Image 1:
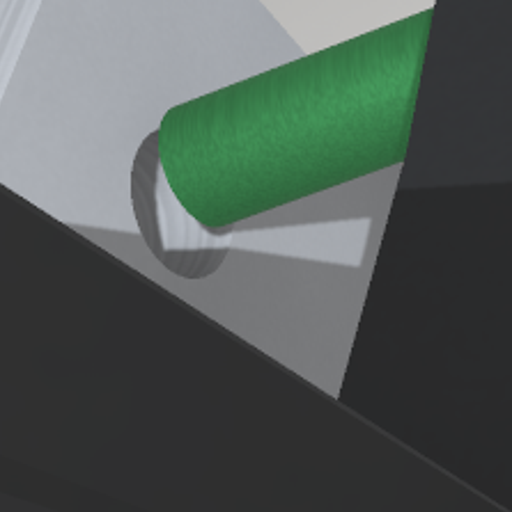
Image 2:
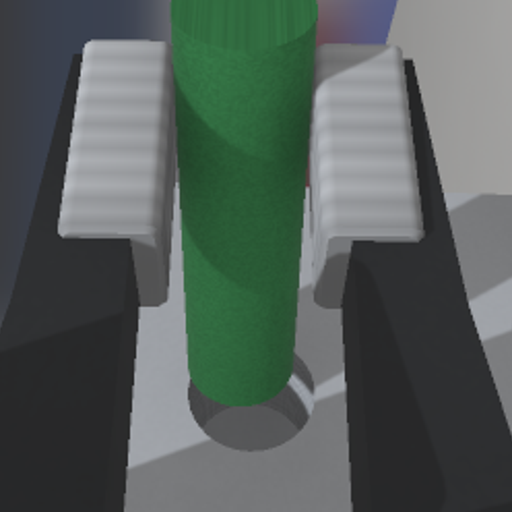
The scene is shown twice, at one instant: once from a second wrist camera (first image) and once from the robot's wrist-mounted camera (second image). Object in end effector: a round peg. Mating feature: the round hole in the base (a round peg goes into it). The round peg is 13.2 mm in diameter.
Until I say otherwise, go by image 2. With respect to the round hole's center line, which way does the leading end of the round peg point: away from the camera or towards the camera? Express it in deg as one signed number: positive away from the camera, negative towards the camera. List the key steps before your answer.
If it were straight, the round peg would be seen about 31° from end-on
It's seen about 36° from end-on
Its tail end leans 36 - 31 = 5° away from the camera, so its leading end points towards the camera
Answer: -5
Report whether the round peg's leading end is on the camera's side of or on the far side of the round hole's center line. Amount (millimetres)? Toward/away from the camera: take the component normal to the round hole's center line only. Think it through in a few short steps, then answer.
Image 2: leading end at x=240, y=361, round hole at x=251, y=391
Image 1: leading end at x=200, y=165, round hole at x=185, y=202
Let g be the gap along the axis, d the offset away from image 2's camera, and s the offset to the right in image 2
s ≈ -1.4 mm
In image 2 it looks 3.6 mm out along the axis: 0.48 g + 0.88 d + 0.01 s = 3.6
In image 1 it looks 2.3 mm out along the axis: 0.82 g + 0.37 d + 0.44 s = 2.3
Solving: g = 2.3 mm, d = 2.9 mm
Answer: far side, 2.9 mm
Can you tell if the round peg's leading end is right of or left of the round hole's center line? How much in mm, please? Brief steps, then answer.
Leading end at x=240, y=361, round hole at x=251, y=391
Gap along the axis ≈ 2.3 mm
Pushed straight in, it lands at x=240, y=370
Its miss has a component of 11.4 px left
Scale that way ≈ 7.99 px/mm
Offset = 11.4 / 7.99 = 1.4 mm
Answer: left, 1.4 mm
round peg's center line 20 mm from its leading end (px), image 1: x=377, y=99
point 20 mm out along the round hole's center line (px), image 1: x=361, y=153
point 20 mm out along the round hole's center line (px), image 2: x=254, y=300
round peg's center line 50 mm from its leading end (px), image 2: x=244, y=24
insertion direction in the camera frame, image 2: [-0.03, 0.66, 0.75]
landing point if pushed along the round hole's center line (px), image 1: x=181, y=171
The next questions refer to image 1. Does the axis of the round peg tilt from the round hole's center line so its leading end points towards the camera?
yes
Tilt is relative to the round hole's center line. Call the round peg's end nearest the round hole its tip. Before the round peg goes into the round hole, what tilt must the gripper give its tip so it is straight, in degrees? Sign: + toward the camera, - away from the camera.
-4°
